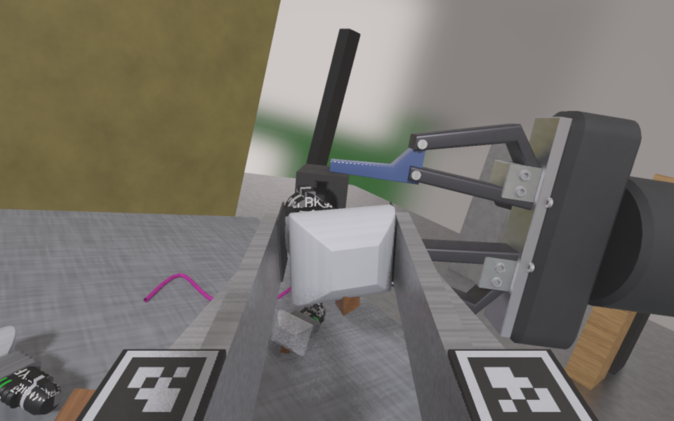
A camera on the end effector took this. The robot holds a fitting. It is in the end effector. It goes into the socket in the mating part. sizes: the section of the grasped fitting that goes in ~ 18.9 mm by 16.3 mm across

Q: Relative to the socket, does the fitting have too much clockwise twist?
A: No.
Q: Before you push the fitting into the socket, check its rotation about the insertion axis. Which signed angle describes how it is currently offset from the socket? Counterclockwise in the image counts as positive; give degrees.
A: +6°
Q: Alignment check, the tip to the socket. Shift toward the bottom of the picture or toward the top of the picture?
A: Down
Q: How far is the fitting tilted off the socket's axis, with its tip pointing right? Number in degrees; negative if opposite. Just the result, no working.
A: -22
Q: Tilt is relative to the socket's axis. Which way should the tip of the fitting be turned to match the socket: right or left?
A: Right
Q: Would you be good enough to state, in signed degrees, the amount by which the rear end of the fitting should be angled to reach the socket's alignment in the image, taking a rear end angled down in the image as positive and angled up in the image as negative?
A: -4°
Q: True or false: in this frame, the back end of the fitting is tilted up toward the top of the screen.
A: False
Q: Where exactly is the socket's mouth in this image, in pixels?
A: (319, 205)
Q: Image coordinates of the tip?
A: (300, 206)
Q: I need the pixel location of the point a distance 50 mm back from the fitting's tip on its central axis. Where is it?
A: (337, 247)
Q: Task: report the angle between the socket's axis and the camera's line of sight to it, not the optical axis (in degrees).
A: 13°
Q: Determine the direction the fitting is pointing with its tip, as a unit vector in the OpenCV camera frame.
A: [-0.32, -0.27, 0.91]
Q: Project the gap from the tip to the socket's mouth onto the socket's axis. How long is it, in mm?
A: Unclear from nearly end-on: about 0 to 18 mm. A look from the side would help.
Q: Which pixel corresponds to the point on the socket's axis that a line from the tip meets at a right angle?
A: (316, 213)
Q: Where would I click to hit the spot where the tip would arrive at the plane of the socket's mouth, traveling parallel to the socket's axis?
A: (305, 199)
